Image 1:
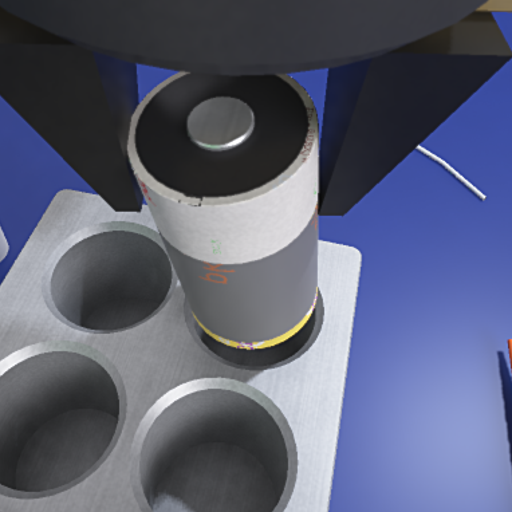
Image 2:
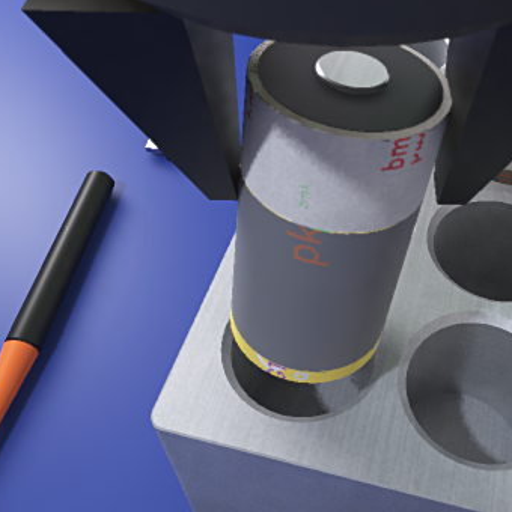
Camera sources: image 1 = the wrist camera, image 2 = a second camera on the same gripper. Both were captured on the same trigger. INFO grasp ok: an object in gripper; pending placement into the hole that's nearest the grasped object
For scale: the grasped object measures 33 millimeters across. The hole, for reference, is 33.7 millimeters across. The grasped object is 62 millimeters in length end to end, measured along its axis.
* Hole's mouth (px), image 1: (254, 305)
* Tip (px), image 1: (252, 287)
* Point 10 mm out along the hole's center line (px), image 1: (255, 284)
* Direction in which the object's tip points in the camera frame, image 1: [0.11, 0.55, 0.83]
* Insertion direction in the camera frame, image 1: [-0.02, 0.65, 0.76]
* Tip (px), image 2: (306, 318)
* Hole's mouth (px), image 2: (304, 342)
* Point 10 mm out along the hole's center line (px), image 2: (303, 319)
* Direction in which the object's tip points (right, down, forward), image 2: [-0.16, 0.74, 0.65]
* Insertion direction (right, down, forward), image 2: [-0.02, 0.67, 0.74]
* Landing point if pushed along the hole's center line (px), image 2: (307, 340)
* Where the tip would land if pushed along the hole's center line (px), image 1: (251, 307)
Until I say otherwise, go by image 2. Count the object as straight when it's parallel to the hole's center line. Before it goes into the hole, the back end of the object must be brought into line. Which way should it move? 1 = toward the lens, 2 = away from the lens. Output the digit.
1
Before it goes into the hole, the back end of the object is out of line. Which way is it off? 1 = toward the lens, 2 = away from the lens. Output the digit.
2
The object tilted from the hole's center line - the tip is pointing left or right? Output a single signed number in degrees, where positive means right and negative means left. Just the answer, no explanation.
-8
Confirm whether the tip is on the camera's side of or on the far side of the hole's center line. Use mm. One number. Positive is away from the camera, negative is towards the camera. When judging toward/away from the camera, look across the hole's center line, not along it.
0.6
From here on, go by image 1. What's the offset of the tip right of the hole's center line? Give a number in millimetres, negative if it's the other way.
-0.7
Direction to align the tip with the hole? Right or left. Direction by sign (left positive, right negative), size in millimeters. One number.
-0.7
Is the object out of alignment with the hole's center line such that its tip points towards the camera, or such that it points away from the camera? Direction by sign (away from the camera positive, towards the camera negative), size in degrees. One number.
7
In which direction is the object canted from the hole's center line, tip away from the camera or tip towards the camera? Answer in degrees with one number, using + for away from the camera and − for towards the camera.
7
